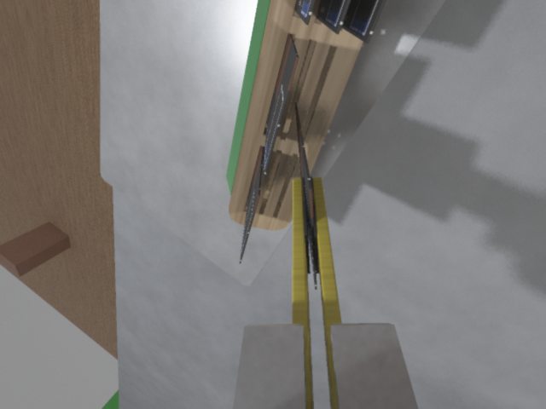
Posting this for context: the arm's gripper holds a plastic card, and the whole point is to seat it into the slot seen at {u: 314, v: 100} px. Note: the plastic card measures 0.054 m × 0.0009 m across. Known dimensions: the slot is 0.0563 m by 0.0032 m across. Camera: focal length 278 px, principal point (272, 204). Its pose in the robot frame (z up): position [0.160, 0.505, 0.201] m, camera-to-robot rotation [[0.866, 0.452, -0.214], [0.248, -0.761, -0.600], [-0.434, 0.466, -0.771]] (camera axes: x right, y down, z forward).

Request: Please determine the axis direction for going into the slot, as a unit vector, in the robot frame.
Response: [-0.44, 0.00, -0.90]
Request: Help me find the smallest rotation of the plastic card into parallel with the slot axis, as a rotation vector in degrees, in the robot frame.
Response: [0, 0, 0]
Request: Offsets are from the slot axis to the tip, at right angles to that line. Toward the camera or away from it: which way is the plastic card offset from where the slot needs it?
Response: Away
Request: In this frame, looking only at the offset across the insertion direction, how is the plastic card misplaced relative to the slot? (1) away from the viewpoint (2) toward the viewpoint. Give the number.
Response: 1
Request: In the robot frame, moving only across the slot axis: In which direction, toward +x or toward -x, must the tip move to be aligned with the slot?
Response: +x
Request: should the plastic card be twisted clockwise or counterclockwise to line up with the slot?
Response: clockwise
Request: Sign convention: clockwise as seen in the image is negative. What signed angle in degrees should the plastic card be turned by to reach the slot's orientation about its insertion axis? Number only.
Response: -22
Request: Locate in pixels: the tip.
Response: (298, 145)
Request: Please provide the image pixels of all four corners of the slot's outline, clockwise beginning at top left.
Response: (330, 45), (336, 47), (302, 144), (297, 143)
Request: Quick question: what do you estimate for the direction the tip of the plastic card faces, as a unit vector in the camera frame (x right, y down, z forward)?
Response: [0.01, -0.62, 0.79]
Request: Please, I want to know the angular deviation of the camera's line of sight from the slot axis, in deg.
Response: 19
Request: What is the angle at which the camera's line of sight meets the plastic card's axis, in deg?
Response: 26
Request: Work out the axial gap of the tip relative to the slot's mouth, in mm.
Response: 5.1
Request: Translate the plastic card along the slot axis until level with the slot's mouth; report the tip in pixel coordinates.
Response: (298, 141)
